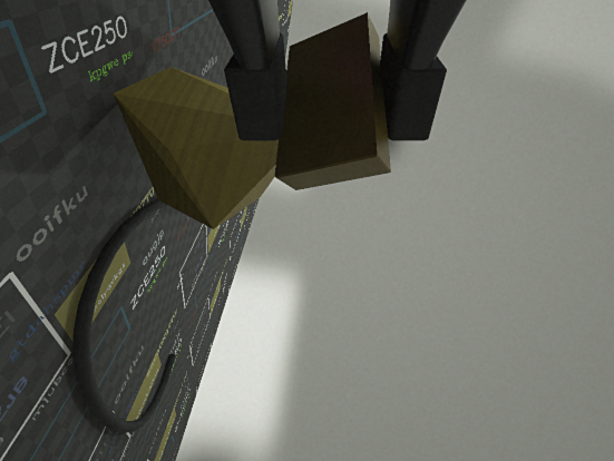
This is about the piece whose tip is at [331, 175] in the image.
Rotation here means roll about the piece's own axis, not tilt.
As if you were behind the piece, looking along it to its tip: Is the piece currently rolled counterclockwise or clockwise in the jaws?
clockwise
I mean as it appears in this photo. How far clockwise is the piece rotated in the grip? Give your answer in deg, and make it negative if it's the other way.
-28
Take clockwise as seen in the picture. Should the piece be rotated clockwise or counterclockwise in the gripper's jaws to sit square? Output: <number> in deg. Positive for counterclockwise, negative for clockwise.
-28
